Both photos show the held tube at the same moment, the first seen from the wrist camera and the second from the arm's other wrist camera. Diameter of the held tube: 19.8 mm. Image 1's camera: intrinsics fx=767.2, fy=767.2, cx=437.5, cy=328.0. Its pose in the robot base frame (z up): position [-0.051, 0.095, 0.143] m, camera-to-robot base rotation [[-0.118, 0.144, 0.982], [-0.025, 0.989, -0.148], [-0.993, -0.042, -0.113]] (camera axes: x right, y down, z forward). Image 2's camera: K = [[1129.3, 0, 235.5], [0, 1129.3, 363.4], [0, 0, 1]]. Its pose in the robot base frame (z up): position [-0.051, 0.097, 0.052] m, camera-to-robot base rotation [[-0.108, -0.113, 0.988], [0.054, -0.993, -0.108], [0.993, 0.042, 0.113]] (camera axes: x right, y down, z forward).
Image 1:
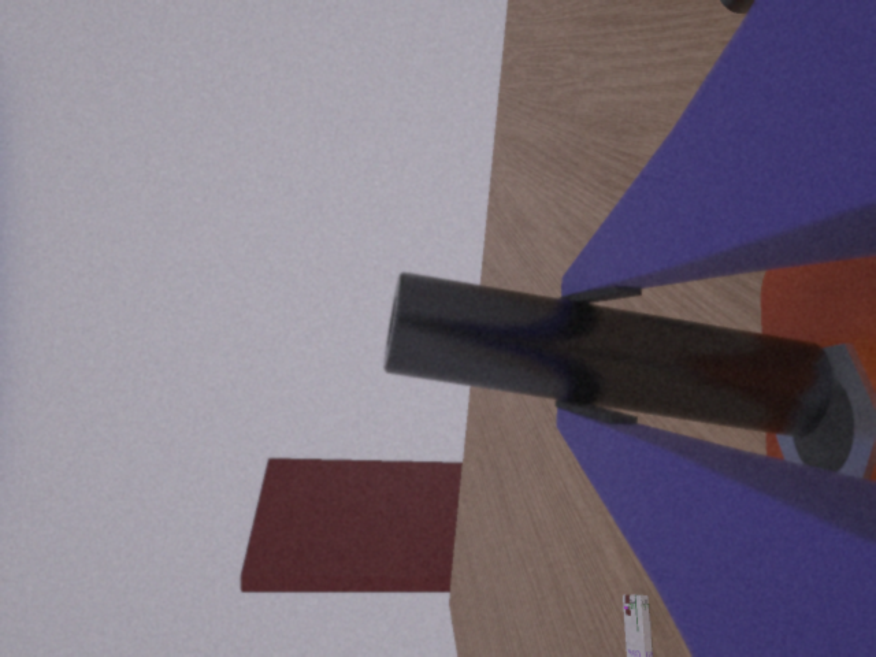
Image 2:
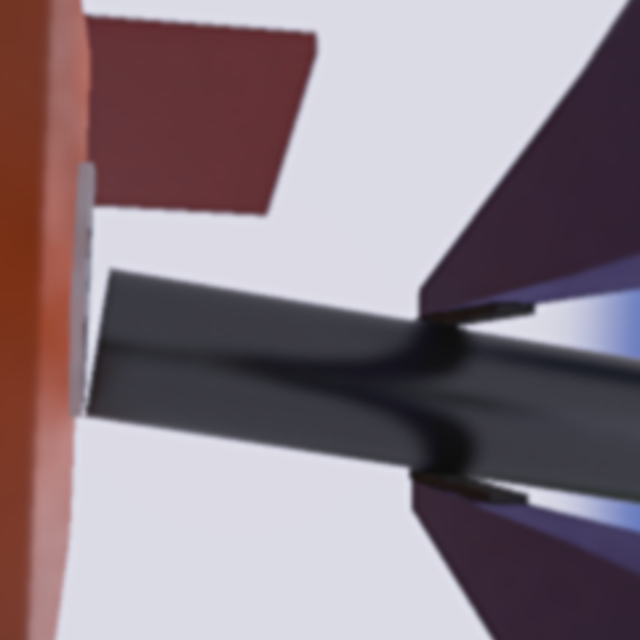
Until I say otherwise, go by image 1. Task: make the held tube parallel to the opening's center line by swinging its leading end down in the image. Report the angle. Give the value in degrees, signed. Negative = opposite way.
-6.9
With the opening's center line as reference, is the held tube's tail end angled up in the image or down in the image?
Up
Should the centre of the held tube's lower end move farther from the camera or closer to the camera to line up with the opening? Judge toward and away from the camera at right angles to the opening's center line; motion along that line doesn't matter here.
Closer
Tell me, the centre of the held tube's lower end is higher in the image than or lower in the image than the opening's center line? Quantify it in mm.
6.8 mm higher
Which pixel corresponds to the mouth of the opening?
(820, 424)
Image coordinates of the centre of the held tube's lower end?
(801, 389)
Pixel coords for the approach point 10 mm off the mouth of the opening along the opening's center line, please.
(773, 422)
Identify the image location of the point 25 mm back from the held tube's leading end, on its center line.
(685, 370)
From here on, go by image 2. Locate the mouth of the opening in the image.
(88, 288)
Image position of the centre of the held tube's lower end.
(97, 342)
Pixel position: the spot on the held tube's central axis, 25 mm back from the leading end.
(285, 373)
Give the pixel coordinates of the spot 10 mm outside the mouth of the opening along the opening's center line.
(168, 292)
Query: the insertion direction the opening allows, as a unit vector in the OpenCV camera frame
[-0.99, -0.04, -0.11]
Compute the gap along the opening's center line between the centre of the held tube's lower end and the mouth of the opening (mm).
1.3
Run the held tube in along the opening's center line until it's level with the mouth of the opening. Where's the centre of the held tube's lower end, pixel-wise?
(87, 342)
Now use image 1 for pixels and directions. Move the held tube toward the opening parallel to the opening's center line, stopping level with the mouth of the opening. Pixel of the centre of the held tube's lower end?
(807, 389)
